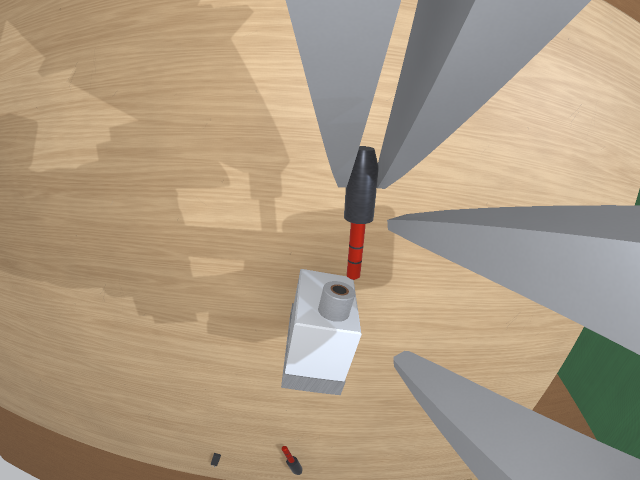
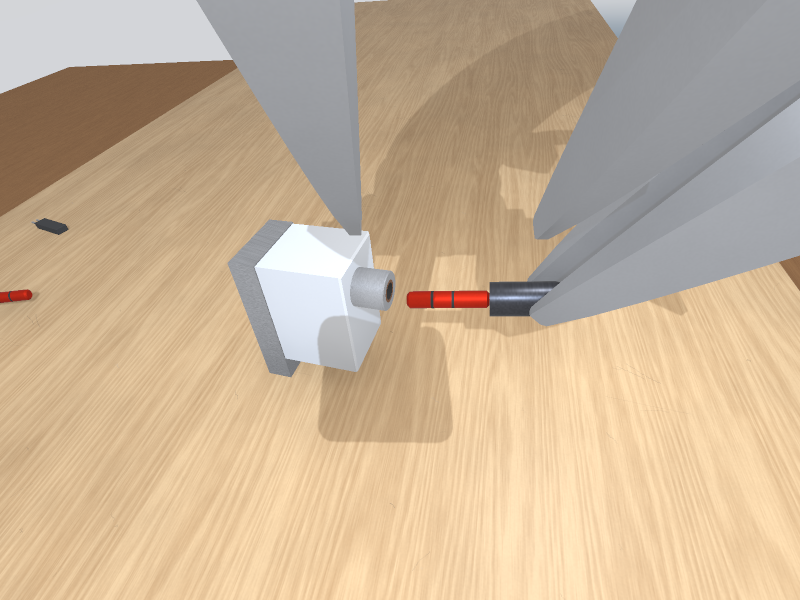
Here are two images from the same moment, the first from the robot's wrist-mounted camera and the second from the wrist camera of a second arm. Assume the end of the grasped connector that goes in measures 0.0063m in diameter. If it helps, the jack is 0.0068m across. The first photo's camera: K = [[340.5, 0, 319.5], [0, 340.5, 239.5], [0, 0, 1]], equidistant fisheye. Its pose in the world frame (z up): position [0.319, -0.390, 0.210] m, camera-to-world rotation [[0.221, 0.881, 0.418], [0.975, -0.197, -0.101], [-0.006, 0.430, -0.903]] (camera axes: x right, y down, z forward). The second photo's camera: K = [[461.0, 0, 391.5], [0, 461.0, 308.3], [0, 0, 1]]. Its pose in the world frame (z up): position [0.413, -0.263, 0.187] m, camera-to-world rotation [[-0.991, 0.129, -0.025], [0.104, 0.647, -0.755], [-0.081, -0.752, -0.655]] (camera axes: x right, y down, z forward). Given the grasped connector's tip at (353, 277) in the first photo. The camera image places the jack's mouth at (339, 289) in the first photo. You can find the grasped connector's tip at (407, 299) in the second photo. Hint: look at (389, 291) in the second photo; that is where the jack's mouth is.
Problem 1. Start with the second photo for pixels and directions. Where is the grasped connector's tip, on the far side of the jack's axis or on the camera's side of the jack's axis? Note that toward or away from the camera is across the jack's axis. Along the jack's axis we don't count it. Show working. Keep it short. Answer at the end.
The second photo: tip at (407, 299), jack at (389, 291)
The first photo: tip at (353, 277), jack at (339, 289)
Let g be the gap along the axis, d the offset away from the second photo's camera, and s the offset downward in the second photo
s ≈ 2.4 mm
In the second photo it looks 7.1 mm out along the axis: 0.96 g + 0.29 d = 7.1
In the first photo it looks 4.5 mm across the axis (right is positive): -0.86 d + 0.51 s = 4.5
Solving: g = 8.5 mm, d = -3.8 mm
Answer: Camera's side

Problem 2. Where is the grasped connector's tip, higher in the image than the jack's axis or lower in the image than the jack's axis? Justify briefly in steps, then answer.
Tip at (407, 299), jack at (389, 291)
Gap along the axis ≈ 8.6 mm
Pushed straight in, it lands at (385, 296)
Its miss has a component of 6.2 px down in the image
Scale that way ≈ 2.62 px/mm
Offset = 6.2 / 2.62 = 2.4 mm
Answer: Lower

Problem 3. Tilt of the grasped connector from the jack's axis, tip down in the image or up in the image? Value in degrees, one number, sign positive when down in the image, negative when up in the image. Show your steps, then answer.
Tip at (407, 299)
30 mm back along its center line: (489, 299)
If it were straight, that would be at (488, 311)
The difference has a component of 12.2 px up in the image
At about 2.8 px/mm, that's 12.2 / 2.8 = 4.4 mm
Its back end leans asin(4.4 / 30) = 8° that way, so its tip points down in the image
Answer: 8

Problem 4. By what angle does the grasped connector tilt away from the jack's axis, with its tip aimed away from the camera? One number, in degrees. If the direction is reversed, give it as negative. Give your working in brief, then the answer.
If it were straight, the grasped connector would be seen about 75° from end-on
It's seen about 80° from end-on
Its back end leans 80 - 75 = 5° away from the camera, so its tip points towards the camera
Answer: -5
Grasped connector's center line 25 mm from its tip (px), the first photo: (357, 228)
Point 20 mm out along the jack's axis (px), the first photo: (349, 253)
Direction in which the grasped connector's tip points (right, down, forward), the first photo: [-0.03, 0.88, 0.48]
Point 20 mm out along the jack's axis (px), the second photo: (440, 298)
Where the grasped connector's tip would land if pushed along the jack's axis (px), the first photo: (348, 292)
